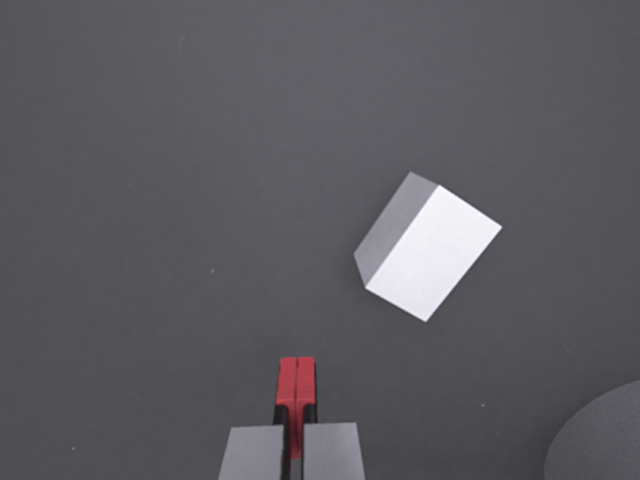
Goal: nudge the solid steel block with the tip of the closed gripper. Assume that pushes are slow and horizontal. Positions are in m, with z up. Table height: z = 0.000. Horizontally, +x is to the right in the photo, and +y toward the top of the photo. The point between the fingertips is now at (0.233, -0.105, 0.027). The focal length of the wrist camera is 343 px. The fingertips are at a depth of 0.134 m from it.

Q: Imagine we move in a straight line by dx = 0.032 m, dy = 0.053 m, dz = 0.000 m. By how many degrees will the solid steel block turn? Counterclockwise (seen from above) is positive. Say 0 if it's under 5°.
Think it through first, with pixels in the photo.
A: The push goes from (298, 384) to (389, 257).
In the photo, it goes mostly up.
The center of mass is at (417, 242). Projected to the push's height, it's at (427, 253).
The push's line passes left of the center of mass.
Pushing up, left of the center of mass, turns it clockwise.
Answer: -38

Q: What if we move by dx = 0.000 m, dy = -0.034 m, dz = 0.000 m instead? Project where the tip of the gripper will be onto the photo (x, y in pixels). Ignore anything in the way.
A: (300, 450)
